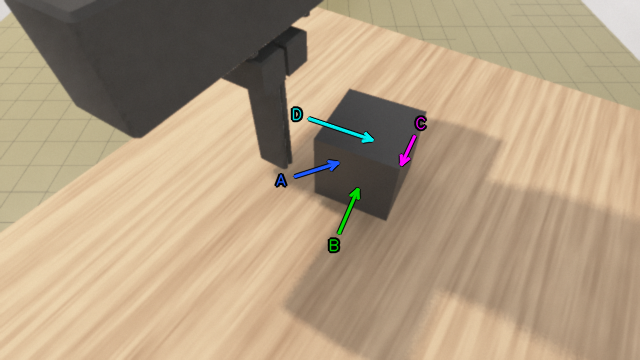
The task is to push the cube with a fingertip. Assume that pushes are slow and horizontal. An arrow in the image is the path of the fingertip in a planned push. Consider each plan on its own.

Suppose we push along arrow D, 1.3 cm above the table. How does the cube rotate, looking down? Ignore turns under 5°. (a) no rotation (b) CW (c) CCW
b

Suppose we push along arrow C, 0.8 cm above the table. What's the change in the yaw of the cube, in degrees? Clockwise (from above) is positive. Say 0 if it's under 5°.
14

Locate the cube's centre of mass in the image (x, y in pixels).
[367, 154]
